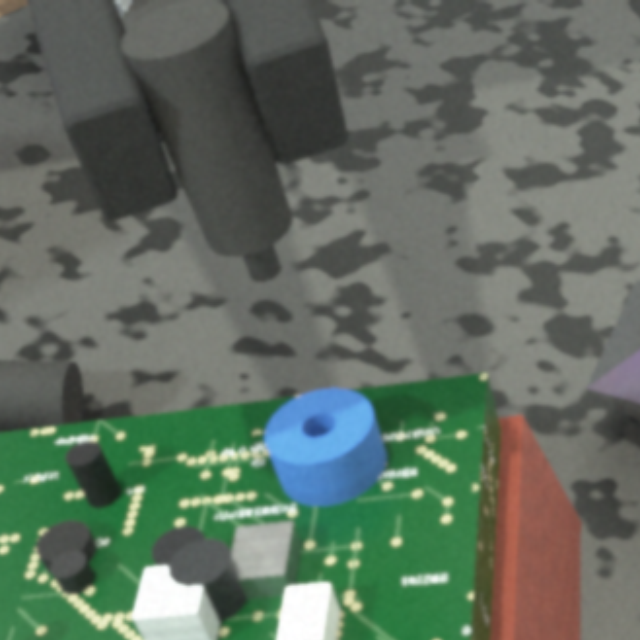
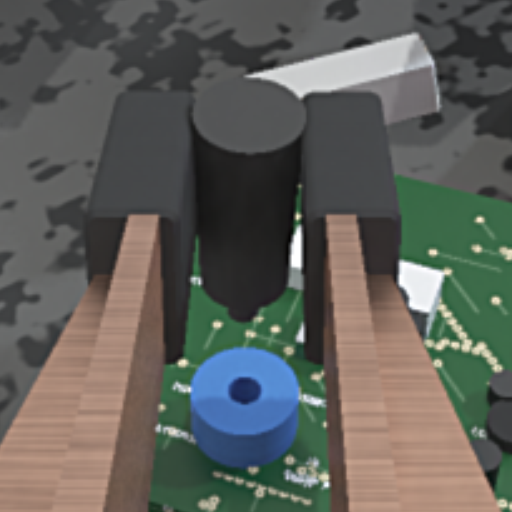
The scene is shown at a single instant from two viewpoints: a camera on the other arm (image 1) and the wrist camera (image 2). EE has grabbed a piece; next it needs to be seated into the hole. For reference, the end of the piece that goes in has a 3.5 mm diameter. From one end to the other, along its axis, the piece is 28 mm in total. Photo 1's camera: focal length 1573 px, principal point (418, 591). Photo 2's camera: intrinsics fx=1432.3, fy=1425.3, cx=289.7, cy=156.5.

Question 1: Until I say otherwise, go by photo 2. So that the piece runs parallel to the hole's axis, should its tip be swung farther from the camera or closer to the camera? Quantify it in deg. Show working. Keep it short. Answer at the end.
If it were straight, the piece would be seen about 40° from end-on
It's seen about 40° from end-on
Its rear end leans 40 - 40 = 0°
Answer: 0 degrees

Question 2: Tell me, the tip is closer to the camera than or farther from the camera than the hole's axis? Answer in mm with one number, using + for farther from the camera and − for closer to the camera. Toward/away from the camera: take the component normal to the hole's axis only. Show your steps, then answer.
Photo 2: tip at (243, 311), hole at (244, 390)
Photo 1: tip at (266, 272), hole at (318, 425)
Let g be the gap along the axis, d the offset away from photo 2's camera, and s the offset to the right in photo 2
s ≈ -0.2 mm
In photo 2 it looks 8.3 mm out along the axis: 0.6 g + 0.8 d = 8.3
In photo 1 it looks 16.9 mm out along the axis: 0.78 g - 0.62 d - 0.01 s = 16.9
Solving: g = 18.7 mm, d = -3.7 mm
Answer: -3.7
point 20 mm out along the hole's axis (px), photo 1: (268, 281)
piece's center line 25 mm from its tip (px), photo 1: (185, 57)
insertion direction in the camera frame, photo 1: [0.22, 0.67, 0.71]
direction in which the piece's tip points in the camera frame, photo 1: [0.24, 0.66, 0.71]
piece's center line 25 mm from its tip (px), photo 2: (248, 137)
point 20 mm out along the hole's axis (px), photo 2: (245, 275)
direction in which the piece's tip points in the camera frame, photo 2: [-0.04, 0.72, 0.69]
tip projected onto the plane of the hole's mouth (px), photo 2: (243, 416)
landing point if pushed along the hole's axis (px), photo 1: (312, 405)
